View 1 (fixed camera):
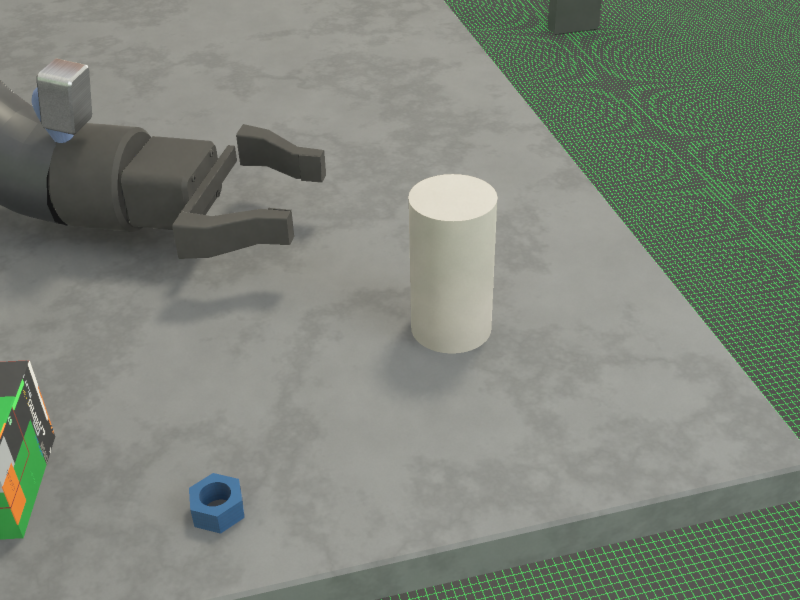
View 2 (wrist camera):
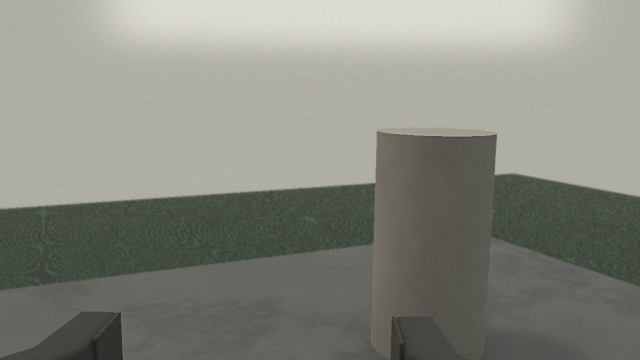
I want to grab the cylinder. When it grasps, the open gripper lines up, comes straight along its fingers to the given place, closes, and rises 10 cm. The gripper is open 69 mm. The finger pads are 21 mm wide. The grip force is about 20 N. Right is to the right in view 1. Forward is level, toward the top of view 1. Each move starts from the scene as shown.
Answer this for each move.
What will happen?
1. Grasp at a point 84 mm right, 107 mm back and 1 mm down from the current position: A finger hits the cylinder on the way in.
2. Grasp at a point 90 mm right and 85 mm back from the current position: It's held firmly, and lifts cleanly.
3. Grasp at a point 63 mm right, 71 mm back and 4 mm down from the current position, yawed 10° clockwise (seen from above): The fingers miss it, and close on air.
